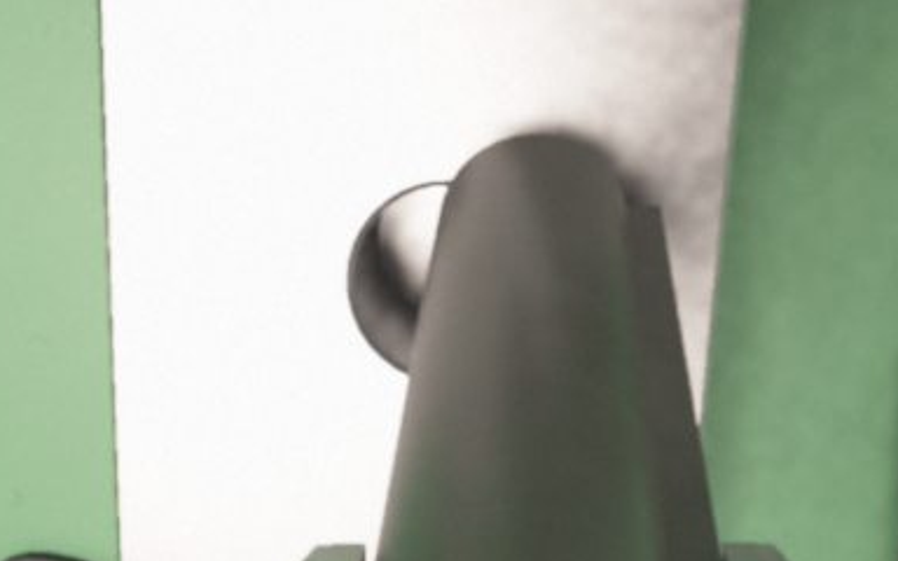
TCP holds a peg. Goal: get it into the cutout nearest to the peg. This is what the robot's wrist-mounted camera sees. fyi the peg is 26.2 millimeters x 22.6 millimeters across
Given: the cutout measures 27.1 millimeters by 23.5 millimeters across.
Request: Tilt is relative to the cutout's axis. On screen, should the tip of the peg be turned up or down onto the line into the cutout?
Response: down

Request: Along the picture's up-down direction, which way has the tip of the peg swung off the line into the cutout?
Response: Upward

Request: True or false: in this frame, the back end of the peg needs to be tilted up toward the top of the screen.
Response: True

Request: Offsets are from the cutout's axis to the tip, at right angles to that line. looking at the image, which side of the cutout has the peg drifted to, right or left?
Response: right

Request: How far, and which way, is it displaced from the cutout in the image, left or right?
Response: 11 mm right

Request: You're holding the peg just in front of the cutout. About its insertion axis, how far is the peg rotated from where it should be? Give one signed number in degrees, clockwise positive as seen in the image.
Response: -3.7°

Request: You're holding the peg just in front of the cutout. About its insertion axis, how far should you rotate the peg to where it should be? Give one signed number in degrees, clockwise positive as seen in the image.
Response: +3.7°

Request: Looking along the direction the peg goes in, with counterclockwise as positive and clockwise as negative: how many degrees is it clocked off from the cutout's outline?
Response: 3.7°

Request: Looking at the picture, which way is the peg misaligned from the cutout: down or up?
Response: Up
